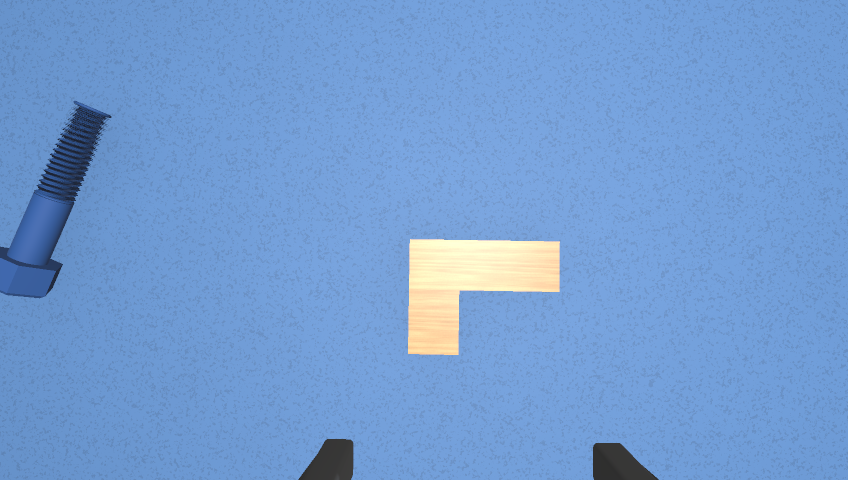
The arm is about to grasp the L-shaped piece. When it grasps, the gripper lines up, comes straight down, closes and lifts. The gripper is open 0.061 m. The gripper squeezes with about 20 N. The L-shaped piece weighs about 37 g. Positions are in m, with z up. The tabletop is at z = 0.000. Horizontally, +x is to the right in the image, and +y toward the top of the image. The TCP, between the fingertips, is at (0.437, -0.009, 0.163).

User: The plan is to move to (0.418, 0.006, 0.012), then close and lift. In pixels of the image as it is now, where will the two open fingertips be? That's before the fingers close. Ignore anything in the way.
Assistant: (364, 318) and (471, 319)

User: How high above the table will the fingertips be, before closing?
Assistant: 0.012 m

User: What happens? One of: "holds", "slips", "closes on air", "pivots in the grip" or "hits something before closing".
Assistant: holds

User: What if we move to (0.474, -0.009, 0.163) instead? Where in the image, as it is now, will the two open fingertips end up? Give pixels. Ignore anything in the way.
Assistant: (496, 461) and (739, 465)

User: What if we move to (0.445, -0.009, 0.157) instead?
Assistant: (387, 448) and (615, 451)
